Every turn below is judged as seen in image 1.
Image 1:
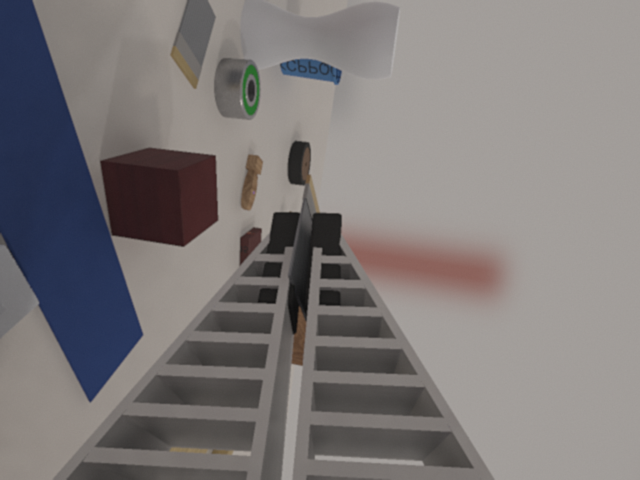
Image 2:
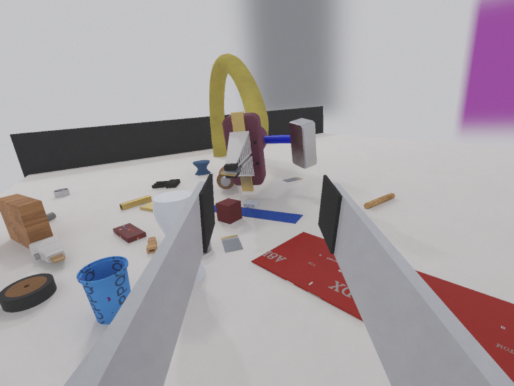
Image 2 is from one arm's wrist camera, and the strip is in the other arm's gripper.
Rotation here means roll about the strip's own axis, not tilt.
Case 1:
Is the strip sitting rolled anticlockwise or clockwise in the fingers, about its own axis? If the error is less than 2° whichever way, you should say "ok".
Anticlockwise

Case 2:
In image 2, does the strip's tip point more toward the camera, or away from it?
Toward
